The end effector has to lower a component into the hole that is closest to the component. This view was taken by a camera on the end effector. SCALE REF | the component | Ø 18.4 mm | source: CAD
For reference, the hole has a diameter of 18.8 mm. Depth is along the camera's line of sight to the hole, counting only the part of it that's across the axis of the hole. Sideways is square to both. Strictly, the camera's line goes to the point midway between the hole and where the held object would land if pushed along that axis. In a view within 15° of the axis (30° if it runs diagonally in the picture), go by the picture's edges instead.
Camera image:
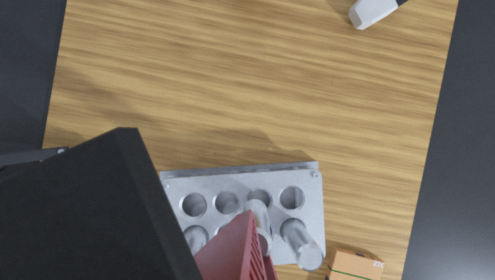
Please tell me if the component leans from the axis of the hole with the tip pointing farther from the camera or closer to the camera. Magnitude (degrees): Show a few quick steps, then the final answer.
Tip at (254, 210)
10 mm back along its center line: (254, 214)
If it were straight, that would be at (256, 214)
The difference has a component of 0.6 px closer to the camera
At about 1.39 px/mm, that's 0.6 / 1.39 = 0.4 mm
Its tail end leans asin(0.4 / 10) = 2° that way, so its tip points farther from the camera
So: farther, 2°

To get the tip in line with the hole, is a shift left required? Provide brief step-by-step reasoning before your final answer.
Tip at (254, 210), hole at (259, 201)
Gap along the axis ≈ 18.3 mm
Pushed straight in, it lands at (252, 204)
Its miss has a component of 7.0 px left
Scale that way ≈ 1.24 px/mm
Offset = 7.0 / 1.24 = 5.6 mm
So: no

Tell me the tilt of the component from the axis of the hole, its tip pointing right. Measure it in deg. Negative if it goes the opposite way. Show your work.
Tip at (254, 210)
10 mm back along its center line: (254, 214)
If it were straight, that would be at (256, 214)
The difference has a component of 1.3 px left
At about 1.42 px/mm, that's 1.3 / 1.42 = 0.9 mm
Its tail end leans asin(0.9 / 10) = 5° that way, so its tip points right
So: +5

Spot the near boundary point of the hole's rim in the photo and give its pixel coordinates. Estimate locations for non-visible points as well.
(255, 190)

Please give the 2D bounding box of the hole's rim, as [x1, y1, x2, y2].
[247, 189, 270, 212]

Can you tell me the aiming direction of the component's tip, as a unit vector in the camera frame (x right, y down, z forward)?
[0.05, -0.03, 1.00]
